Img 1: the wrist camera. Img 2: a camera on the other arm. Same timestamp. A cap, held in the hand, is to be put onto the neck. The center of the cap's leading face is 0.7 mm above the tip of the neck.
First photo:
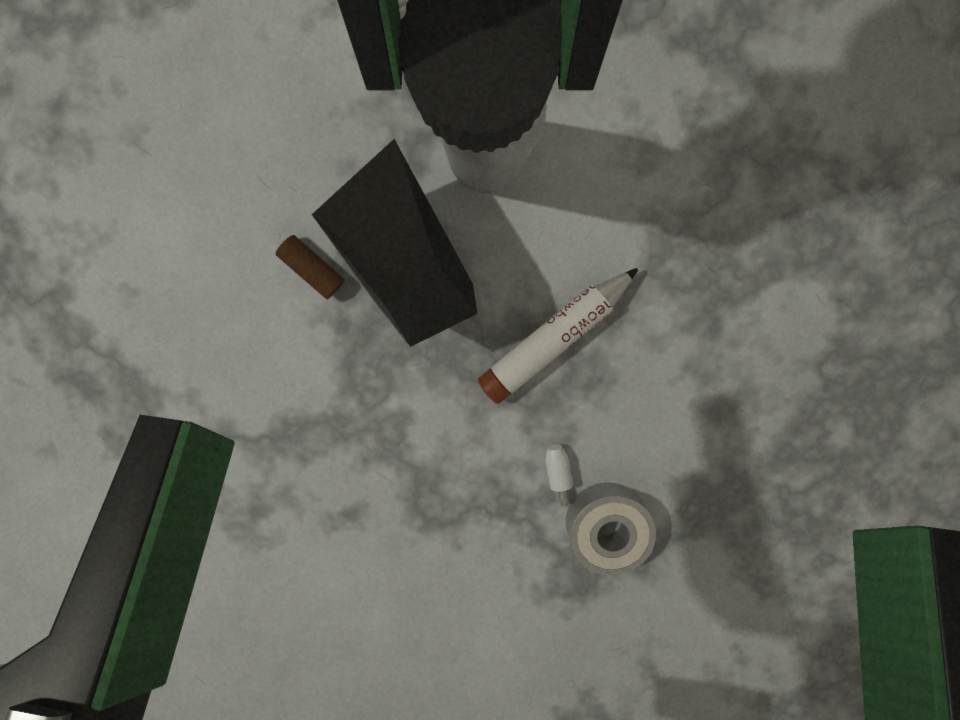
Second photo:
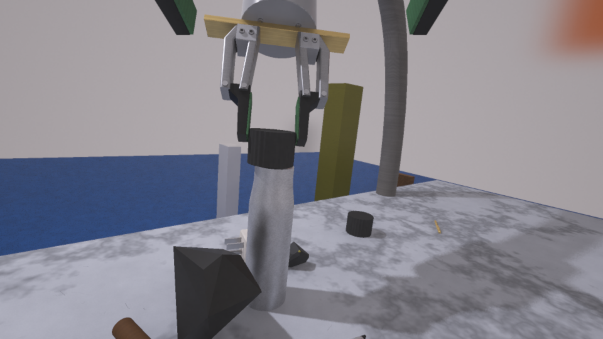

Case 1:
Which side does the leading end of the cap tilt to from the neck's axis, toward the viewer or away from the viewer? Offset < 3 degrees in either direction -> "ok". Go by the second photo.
ok
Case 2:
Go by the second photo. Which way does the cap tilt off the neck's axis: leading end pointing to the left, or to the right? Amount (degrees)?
0 degrees
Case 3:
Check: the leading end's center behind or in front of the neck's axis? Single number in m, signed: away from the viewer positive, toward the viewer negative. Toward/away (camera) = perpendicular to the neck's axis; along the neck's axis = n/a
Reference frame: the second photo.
-0.0002
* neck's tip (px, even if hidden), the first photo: (492, 81)
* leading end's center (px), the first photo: (480, 80)
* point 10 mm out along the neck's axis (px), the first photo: (493, 70)
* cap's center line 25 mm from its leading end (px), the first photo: (480, 50)
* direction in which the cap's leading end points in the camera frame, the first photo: [0.00, -0.19, 0.98]
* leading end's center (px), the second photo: (270, 163)
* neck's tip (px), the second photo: (274, 164)
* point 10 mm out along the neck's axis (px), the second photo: (275, 152)
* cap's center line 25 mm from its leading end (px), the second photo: (272, 133)
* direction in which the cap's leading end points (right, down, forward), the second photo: [-0.09, 0.98, 0.19]
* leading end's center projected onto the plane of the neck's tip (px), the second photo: (270, 164)
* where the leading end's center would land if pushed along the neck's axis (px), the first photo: (480, 81)
